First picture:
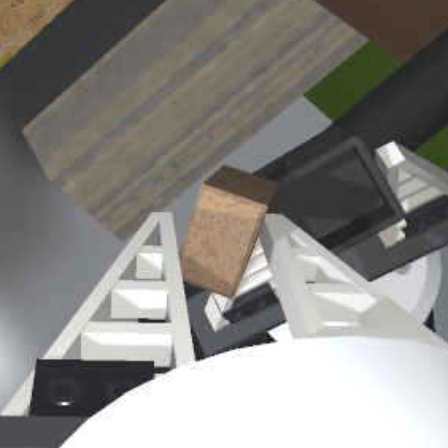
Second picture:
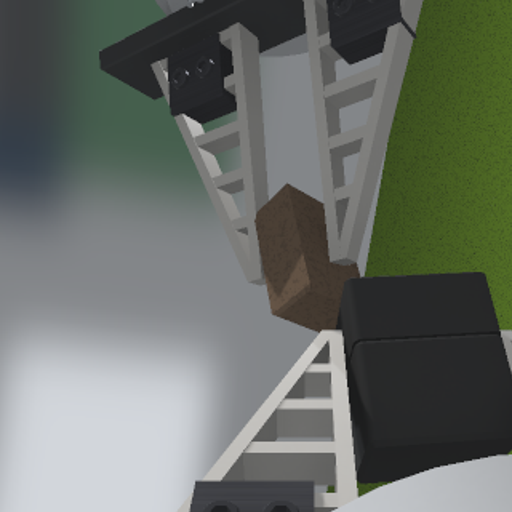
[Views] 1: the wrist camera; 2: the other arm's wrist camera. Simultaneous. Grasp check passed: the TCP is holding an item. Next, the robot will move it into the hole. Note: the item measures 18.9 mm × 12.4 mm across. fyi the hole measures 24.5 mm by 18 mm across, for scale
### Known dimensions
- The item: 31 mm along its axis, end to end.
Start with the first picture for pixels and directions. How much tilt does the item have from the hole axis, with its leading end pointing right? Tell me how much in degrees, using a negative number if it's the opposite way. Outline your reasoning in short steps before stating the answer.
Leading end at (237, 212)
30 mm back along its center line: (217, 242)
If it were straight, that would be at (234, 245)
The difference has a component of 16.7 px left
At about 5.53 px/mm, that's 16.7 / 5.53 = 3.0 mm
Its rear end leans asin(3.0 / 30) = 6° that way, so its leading end points right
Answer: 6
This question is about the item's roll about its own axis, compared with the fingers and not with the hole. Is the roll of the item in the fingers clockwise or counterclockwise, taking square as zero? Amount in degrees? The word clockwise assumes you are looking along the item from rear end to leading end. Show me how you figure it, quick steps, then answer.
Across its leading end, its midline runs from (214, 204) to (260, 220)
Square in the fingers, that would run from (213, 211) to (261, 214)
So it's rolled about 16° clockwise
Answer: 16° clockwise
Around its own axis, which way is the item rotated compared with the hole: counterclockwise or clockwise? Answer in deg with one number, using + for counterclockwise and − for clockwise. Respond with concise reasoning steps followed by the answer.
Across its leading end, its midline runs from (214, 204) to (260, 220)
Matched to the hole, that would run from (224, 192) to (249, 233)
So it's rolled about 40° counterclockwise
Answer: 40
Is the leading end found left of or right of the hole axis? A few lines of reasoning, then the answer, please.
Leading end at (237, 212), hole at (324, 208)
Gap along the axis ≈ 4.5 mm
Pushed straight in, it lands at (237, 208)
Its miss has a component of 86.8 px left
Scale that way ≈ 4.53 px/mm
Offset = 86.8 / 4.53 = 19.2 mm
Answer: Left
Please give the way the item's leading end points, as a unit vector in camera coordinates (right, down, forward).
[0.31, -0.24, 0.92]
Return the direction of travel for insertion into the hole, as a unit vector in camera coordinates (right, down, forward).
[0.21, -0.26, 0.94]
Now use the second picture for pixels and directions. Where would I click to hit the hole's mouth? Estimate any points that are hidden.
(406, 304)
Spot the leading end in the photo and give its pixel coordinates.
(322, 315)
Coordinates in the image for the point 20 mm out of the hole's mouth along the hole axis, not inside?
(391, 228)
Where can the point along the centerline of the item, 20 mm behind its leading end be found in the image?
(306, 247)
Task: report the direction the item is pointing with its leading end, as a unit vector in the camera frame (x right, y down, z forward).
[0.17, 0.84, -0.51]
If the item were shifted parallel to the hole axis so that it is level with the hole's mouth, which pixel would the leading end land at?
(324, 332)
